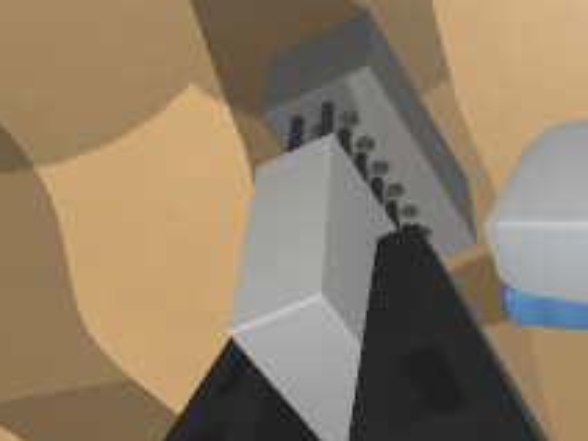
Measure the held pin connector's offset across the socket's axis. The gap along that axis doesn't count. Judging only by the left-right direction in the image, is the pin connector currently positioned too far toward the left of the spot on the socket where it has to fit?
Yes
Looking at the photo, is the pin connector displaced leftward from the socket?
Yes
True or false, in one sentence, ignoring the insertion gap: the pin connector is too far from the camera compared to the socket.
False, it is not too far from the camera.
